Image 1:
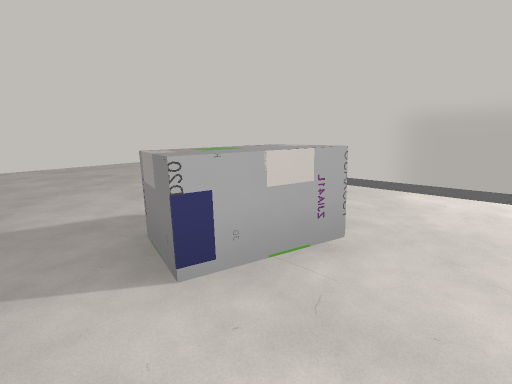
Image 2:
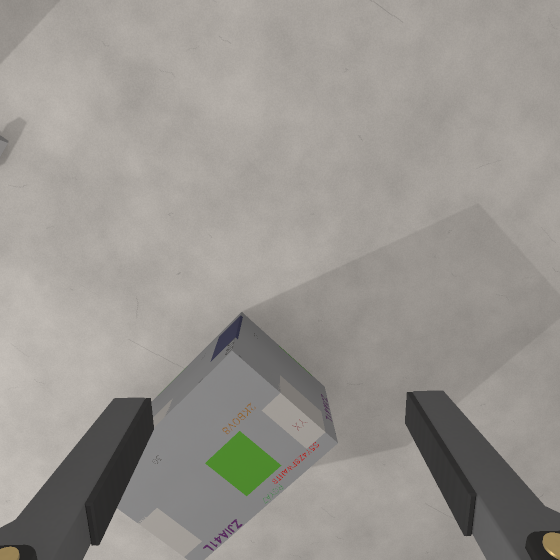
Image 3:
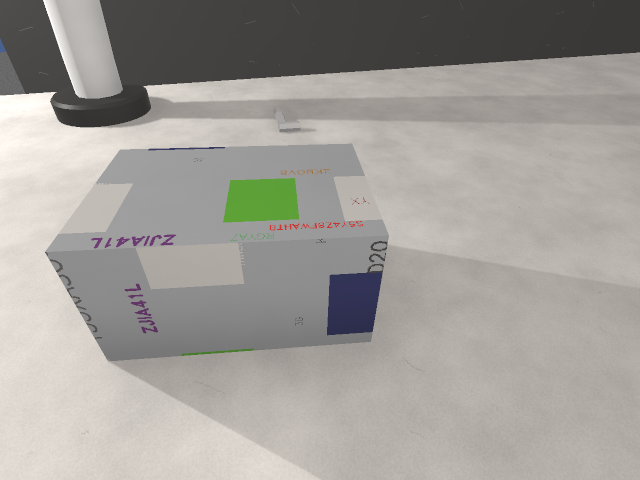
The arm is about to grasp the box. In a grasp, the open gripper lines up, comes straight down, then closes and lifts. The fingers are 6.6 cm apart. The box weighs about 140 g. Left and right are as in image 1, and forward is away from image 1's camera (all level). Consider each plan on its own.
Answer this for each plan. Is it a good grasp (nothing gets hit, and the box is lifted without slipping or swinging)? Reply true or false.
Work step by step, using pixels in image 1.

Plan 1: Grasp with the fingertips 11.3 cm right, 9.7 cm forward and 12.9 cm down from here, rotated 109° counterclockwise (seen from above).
Open fingertips: [305, 179] and [331, 195]
Their height above the table: 3.3 cm
Way in: clear.
The fingers overlap it by 2.9 cm from their tips.
They meet a corner or a slope.
That's too steep for friction to hold.
Answer: false

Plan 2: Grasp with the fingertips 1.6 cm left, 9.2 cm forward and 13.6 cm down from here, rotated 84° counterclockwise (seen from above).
Open fingertips: [99, 214] and [166, 193]
Their height above the table: 2.5 cm
Way in: clear.
Between the pads: nothing. They close 0.2 cm to the side of it.
Answer: false
